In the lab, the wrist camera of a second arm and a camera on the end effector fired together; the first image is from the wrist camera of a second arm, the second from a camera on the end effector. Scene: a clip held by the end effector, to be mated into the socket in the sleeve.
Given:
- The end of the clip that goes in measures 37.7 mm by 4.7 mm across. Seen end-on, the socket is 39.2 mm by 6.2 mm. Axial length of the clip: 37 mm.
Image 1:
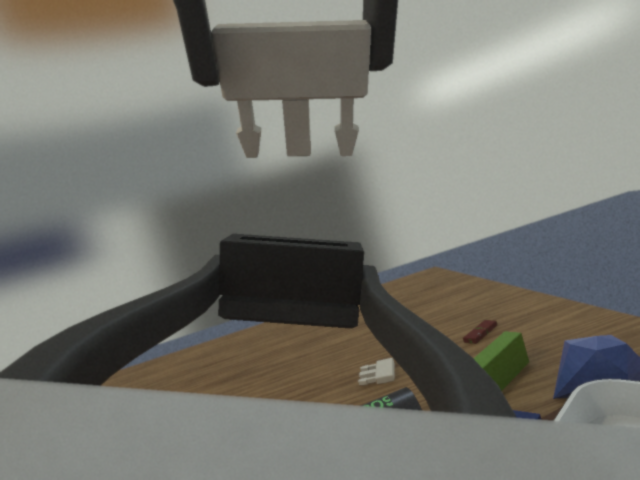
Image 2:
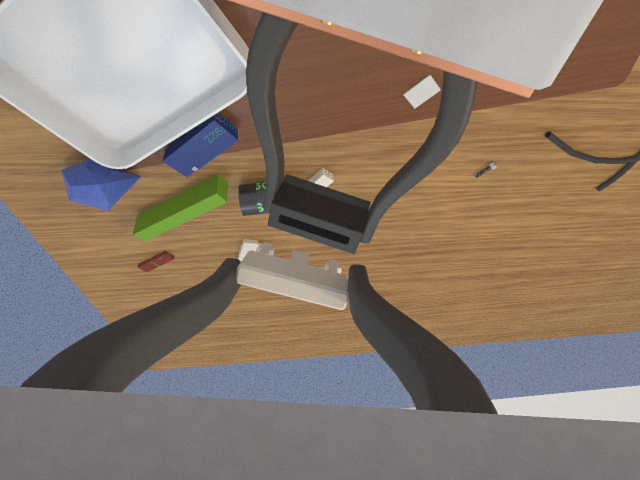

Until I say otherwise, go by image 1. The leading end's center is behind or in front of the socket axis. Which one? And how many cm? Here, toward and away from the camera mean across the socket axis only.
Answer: in front, 1.15 cm
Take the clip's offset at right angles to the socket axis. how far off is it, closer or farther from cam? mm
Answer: closer, 11.5 mm
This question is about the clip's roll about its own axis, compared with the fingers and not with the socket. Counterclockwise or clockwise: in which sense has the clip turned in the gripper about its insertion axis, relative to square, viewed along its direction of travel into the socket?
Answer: Clockwise
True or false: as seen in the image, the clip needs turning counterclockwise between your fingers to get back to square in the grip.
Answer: True
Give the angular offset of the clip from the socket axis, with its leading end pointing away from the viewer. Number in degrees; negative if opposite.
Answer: 29
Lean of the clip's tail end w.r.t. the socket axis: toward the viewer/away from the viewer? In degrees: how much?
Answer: toward, 29°
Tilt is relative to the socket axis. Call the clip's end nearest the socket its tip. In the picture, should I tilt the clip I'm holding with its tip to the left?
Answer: Yes
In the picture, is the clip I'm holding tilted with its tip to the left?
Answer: No
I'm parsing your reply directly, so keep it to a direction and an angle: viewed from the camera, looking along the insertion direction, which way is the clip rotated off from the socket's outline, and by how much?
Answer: counterclockwise 2°
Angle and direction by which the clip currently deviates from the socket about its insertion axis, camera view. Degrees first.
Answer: 2° counterclockwise
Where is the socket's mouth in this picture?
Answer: (294, 241)
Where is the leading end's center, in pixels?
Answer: (299, 153)
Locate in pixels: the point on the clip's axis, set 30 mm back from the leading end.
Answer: (292, 53)
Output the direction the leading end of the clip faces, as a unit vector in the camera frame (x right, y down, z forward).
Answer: [0.03, 0.77, 0.63]
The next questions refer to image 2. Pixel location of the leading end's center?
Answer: (300, 256)
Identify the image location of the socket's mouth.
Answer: (313, 229)
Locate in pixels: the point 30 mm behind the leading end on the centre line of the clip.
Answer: (293, 281)
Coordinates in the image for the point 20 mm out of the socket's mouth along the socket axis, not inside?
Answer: (303, 256)
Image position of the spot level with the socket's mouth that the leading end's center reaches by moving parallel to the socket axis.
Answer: (316, 213)
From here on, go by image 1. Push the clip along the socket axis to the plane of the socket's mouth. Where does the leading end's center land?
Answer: (294, 247)
